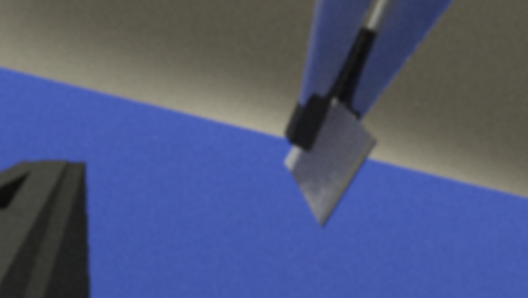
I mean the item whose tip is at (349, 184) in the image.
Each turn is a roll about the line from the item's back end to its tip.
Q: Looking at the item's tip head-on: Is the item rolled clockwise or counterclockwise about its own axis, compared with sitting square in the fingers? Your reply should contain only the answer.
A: clockwise

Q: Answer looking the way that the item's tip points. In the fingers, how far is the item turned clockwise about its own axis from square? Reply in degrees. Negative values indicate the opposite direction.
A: -9
